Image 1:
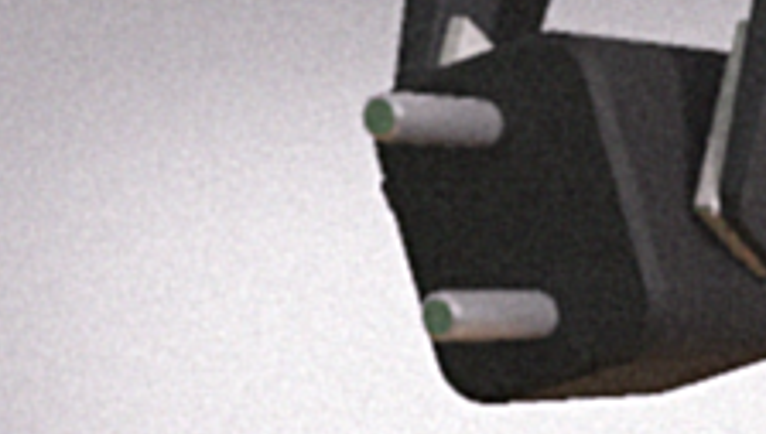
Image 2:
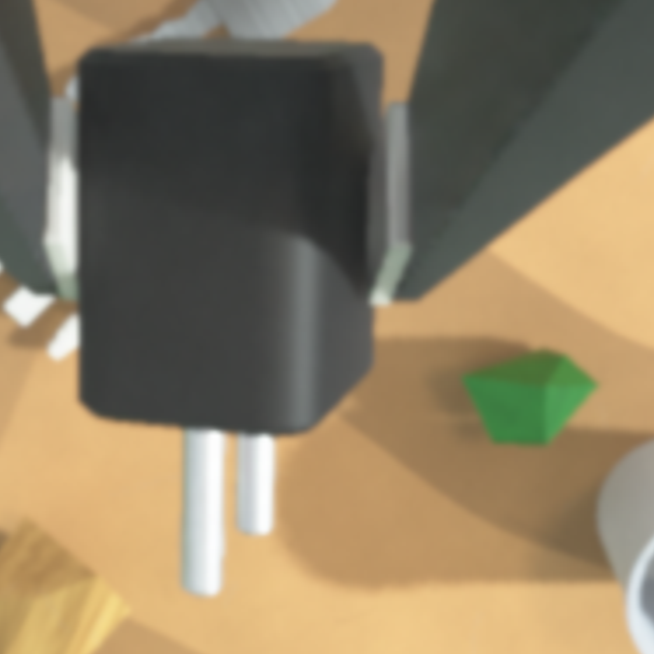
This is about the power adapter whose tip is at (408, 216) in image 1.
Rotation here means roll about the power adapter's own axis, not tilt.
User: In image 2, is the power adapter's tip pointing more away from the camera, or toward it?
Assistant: away

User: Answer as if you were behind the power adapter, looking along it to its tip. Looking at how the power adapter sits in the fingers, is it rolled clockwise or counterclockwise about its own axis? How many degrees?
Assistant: clockwise, 18°
